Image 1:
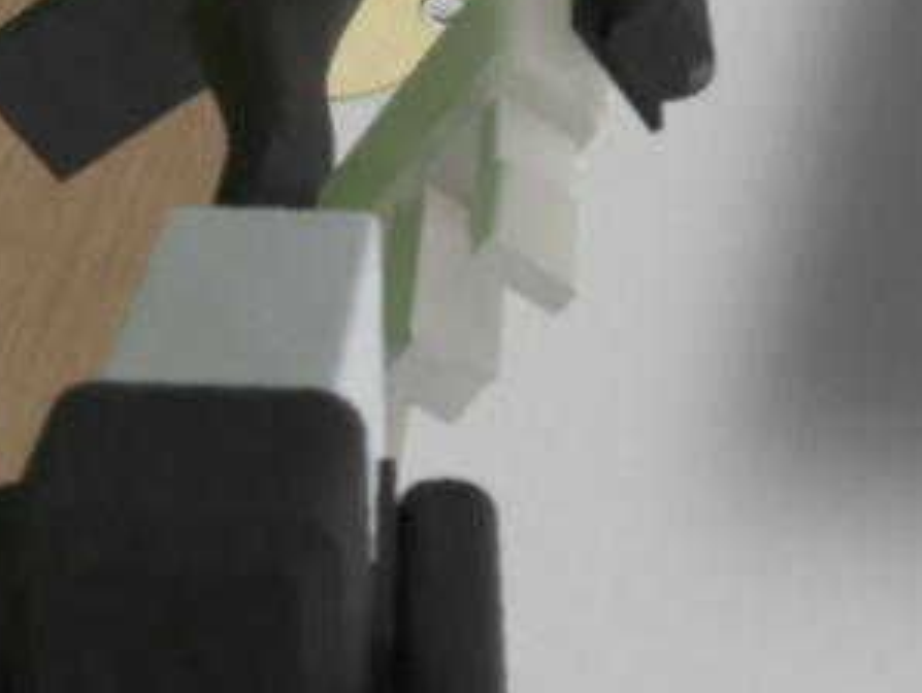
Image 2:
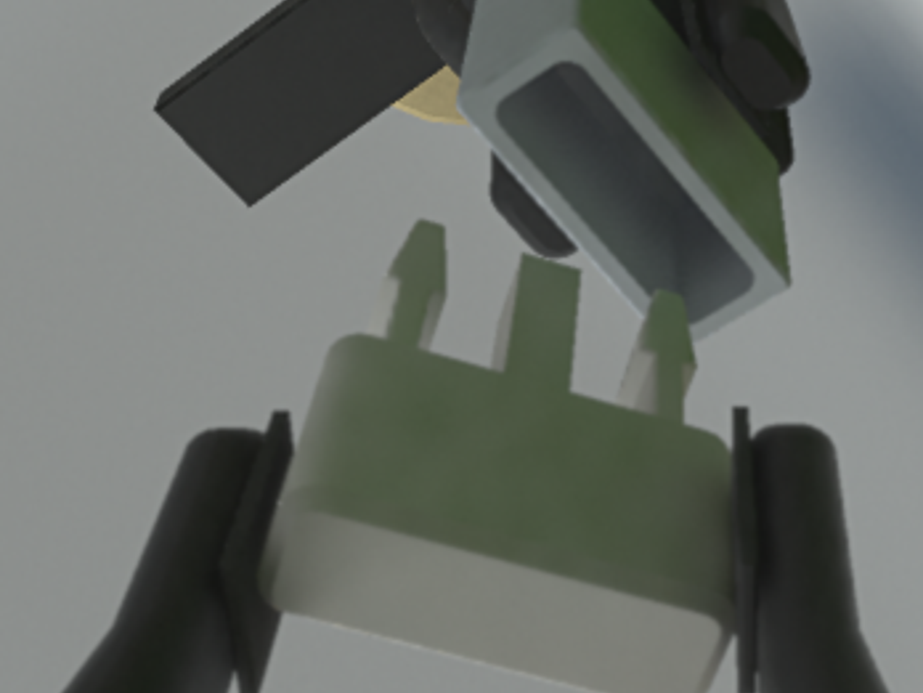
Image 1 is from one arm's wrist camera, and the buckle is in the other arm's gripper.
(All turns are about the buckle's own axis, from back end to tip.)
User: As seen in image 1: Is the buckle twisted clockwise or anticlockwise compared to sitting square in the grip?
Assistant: Anticlockwise
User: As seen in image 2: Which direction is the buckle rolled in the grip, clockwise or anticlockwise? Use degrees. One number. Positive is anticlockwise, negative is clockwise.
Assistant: -19
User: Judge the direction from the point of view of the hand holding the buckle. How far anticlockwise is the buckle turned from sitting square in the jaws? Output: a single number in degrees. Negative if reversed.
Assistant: -19
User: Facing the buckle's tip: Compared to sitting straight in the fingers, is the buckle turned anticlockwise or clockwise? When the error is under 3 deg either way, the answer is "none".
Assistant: Anticlockwise
